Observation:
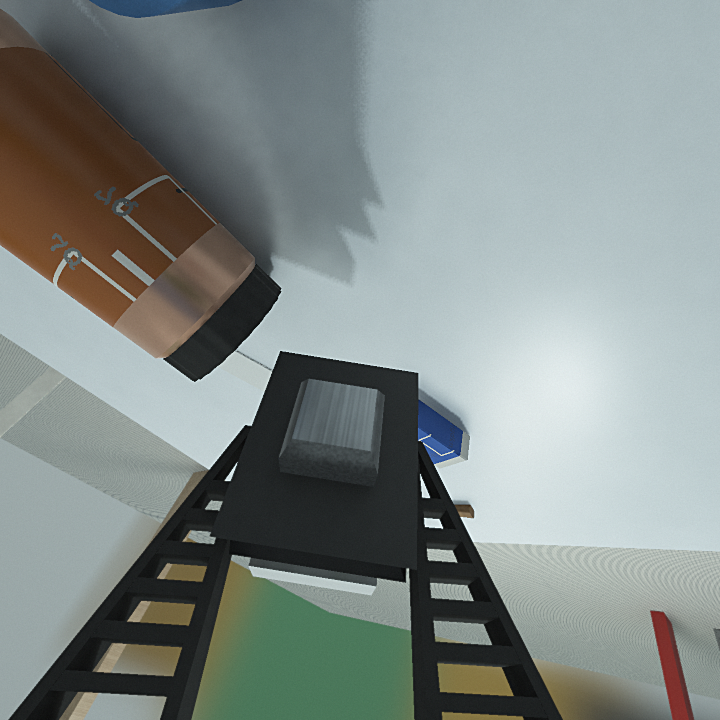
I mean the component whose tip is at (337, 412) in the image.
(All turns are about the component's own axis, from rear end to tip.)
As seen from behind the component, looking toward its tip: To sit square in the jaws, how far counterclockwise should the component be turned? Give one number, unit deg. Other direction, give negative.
-4.4
